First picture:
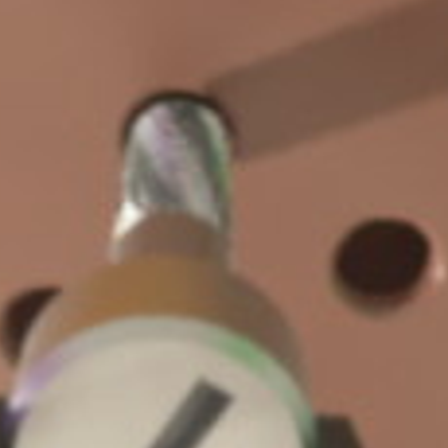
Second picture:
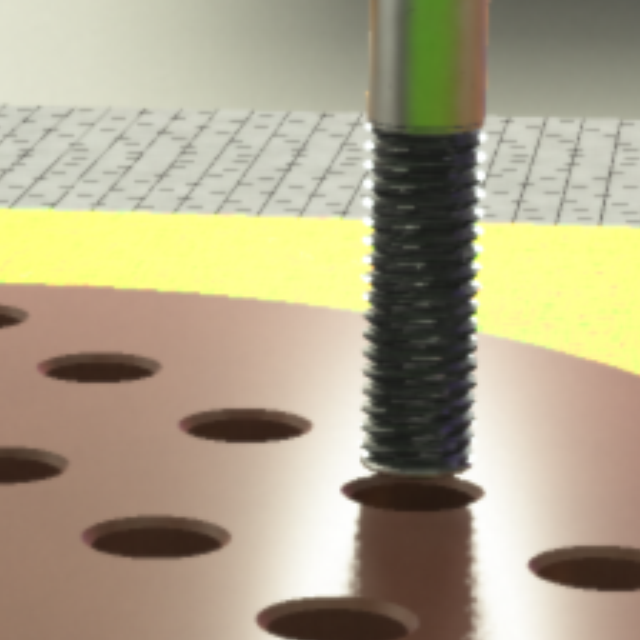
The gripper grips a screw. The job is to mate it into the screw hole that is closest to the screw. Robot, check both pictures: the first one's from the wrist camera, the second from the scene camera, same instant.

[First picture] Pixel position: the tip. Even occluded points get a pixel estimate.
(179, 146)
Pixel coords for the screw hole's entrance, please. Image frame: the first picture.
(179, 142)
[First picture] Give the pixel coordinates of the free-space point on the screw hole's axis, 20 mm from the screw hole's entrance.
(176, 185)
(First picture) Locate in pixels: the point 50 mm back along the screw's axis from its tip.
(171, 273)
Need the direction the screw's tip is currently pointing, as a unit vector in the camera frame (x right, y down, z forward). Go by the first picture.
[-0.01, -0.40, 0.92]
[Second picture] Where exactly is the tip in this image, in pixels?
(416, 465)
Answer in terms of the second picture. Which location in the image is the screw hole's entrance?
(412, 491)
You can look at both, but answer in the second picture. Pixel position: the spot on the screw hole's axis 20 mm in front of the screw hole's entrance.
(416, 348)
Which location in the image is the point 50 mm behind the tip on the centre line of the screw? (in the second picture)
(426, 100)
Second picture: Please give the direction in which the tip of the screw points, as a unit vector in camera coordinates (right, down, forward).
[0.01, 0.96, 0.28]
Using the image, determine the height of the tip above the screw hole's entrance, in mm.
3.8 mm
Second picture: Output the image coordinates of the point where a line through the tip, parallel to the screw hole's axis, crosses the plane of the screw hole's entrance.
(415, 491)
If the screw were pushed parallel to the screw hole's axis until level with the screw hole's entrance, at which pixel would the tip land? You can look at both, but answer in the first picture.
(179, 139)
